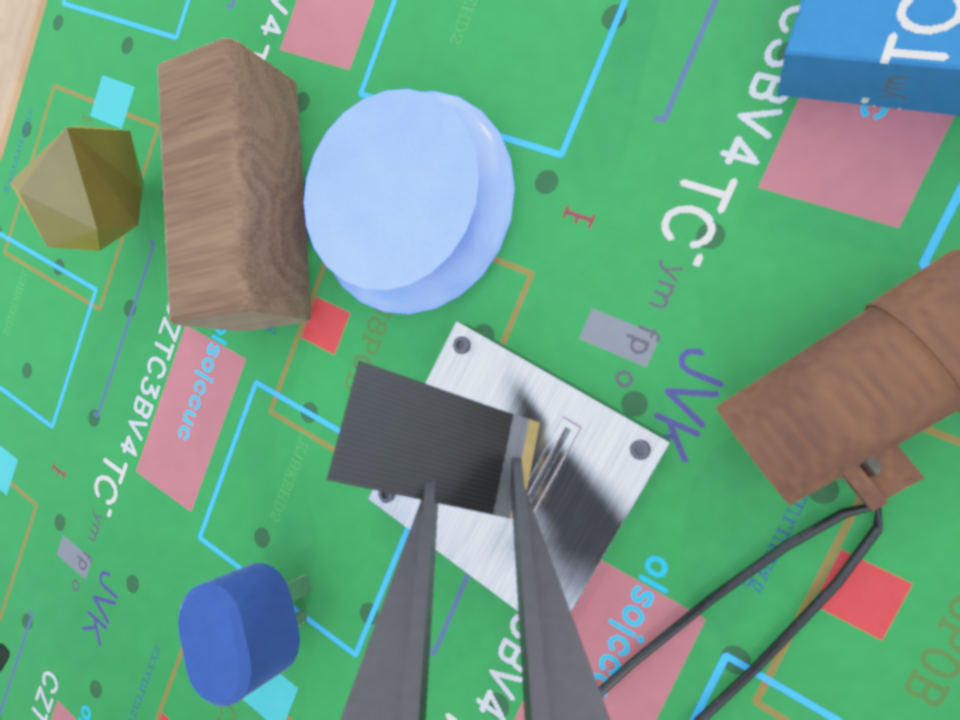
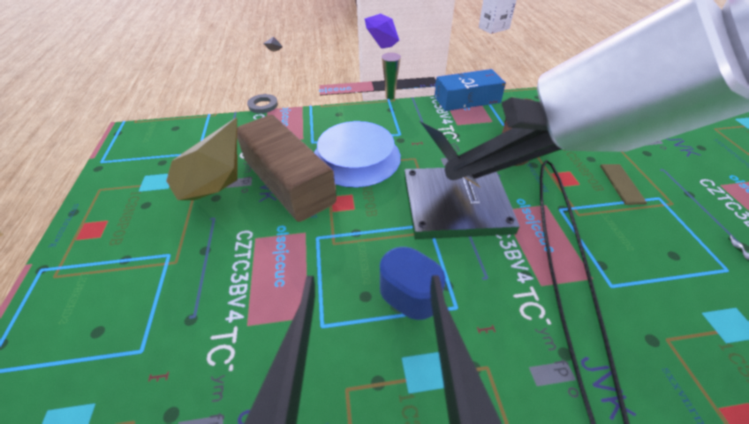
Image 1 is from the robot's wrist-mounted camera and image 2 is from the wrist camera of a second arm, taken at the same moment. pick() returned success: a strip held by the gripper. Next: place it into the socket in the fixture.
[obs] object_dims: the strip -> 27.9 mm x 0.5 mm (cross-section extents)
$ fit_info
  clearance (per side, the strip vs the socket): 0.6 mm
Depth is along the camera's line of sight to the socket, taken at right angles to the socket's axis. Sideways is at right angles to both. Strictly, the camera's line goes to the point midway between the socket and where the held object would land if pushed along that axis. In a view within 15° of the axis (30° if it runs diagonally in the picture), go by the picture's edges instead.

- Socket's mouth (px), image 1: (544, 471)
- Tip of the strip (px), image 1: (529, 471)
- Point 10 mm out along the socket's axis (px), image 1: (534, 477)
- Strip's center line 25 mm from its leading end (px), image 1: (460, 451)
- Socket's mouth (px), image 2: (470, 186)
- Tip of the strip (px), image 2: (468, 180)
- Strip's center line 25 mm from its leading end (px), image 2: (453, 159)
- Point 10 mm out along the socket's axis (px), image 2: (472, 176)
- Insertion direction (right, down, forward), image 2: [0.01, 0.69, 0.73]
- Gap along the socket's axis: 6.8 mm
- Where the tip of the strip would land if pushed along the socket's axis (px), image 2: (466, 187)
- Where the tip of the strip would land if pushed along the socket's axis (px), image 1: (536, 467)
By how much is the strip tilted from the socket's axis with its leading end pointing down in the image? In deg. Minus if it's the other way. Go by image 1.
29
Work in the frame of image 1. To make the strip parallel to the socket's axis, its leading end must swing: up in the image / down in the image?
Up
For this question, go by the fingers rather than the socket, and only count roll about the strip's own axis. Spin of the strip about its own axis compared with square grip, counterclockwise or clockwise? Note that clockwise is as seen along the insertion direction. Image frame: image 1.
Clockwise
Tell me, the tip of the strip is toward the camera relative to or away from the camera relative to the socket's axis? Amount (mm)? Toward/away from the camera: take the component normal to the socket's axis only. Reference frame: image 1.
1.5 mm away
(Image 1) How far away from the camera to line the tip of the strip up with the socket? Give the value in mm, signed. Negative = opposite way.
-1.5
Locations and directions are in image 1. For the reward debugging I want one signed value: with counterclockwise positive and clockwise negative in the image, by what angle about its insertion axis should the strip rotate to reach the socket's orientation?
-27°
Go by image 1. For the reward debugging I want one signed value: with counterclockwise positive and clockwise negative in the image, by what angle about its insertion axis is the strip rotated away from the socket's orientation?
27°
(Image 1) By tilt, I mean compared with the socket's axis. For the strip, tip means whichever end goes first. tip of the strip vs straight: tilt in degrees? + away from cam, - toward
-20°
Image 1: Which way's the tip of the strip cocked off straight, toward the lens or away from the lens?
Toward
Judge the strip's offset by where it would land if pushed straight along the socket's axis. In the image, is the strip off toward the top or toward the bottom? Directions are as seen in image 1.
Top
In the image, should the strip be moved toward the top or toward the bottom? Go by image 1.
Bottom
